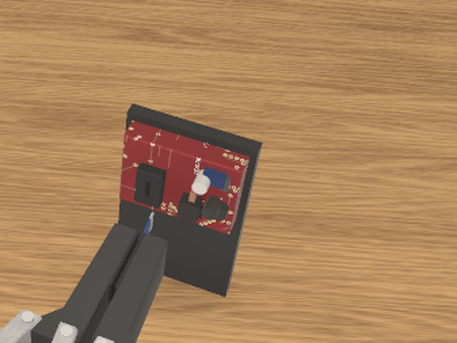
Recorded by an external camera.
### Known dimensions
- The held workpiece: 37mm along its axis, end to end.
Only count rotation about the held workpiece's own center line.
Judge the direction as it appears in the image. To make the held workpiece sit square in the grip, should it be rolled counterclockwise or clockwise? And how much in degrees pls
1.8° clockwise
